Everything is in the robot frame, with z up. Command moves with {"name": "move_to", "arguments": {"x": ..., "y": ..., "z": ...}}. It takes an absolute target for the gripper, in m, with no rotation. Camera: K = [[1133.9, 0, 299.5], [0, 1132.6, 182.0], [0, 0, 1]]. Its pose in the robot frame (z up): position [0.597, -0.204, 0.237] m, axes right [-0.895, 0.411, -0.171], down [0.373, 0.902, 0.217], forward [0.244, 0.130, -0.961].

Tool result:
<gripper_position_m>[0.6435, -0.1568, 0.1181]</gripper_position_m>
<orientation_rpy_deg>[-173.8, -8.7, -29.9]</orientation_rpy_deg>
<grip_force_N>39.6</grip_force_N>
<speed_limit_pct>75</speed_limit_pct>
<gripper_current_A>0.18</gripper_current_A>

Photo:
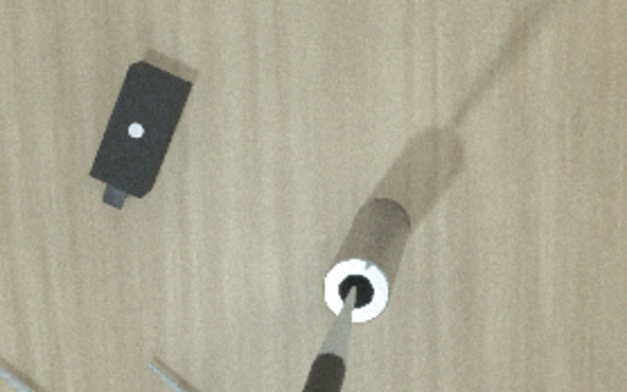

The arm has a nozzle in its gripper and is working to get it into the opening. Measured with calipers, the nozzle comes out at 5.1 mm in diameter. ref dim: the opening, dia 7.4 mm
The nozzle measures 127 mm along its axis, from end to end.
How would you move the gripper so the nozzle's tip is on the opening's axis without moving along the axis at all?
{"name": "move_to", "arguments": {"x": 0.6448, "y": -0.1547, "z": 0.1181}}

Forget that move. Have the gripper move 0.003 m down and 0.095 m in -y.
{"name": "move_to", "arguments": {"x": 0.6435, "y": -0.2518, "z": 0.1151}}
